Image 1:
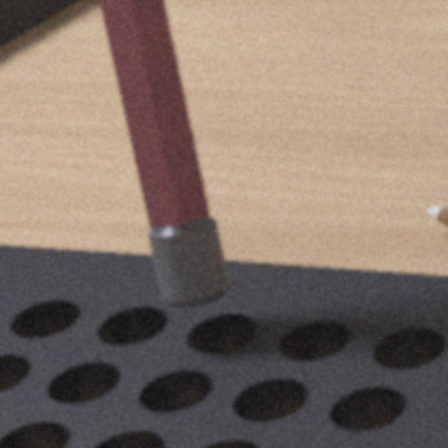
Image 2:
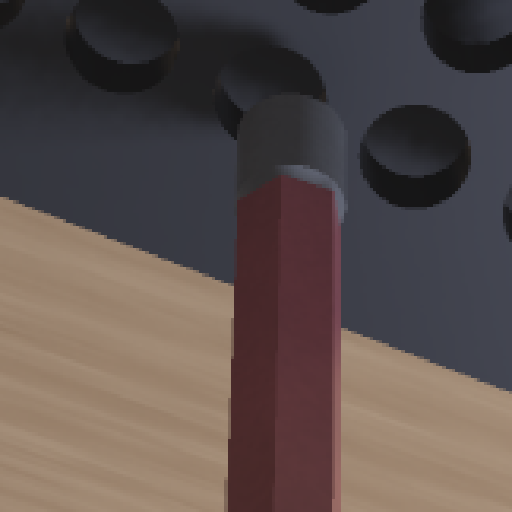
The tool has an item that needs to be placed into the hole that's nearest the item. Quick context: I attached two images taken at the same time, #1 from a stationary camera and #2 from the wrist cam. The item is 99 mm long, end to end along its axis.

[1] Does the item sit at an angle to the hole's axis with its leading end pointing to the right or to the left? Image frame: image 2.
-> Left
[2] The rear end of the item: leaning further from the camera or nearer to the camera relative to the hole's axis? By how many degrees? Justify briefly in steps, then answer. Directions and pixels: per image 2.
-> Leading end at (291, 127)
30 mm back along its center line: (285, 416)
If it were straight, that would be at (272, 303)
The difference has a component of 120.3 px further from the camera
At about 13.39 px/mm, that's 120.3 / 13.39 = 9.0 mm
Its rear end leans asin(9.0 / 30) = 17° that way, so its leading end points nearer to the camera
So: 17° further
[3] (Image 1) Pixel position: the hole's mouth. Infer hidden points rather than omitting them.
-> (222, 333)
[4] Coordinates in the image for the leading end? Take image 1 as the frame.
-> (198, 300)
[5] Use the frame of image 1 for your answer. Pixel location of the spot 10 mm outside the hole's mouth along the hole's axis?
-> (204, 261)
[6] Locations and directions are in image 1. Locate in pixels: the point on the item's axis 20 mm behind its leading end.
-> (161, 134)
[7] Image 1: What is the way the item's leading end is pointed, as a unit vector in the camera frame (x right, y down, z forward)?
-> [0.16, 0.95, 0.27]
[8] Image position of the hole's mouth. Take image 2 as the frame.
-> (270, 99)
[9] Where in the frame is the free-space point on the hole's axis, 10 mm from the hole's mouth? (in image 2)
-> (263, 150)
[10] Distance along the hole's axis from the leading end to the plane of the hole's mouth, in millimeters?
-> 4.8 mm
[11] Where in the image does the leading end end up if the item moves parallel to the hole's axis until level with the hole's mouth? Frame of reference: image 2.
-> (294, 103)
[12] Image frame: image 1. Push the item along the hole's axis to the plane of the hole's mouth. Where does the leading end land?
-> (206, 334)
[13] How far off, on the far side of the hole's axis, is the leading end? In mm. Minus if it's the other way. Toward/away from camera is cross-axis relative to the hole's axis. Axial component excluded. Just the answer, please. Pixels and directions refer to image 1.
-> 0.7
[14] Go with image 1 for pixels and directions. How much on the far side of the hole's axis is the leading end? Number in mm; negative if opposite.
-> 0.7
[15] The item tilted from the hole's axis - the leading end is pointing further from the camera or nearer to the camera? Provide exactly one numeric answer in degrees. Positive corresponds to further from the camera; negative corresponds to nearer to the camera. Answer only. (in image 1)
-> -18
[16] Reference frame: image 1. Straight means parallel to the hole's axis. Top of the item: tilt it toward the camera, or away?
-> Toward
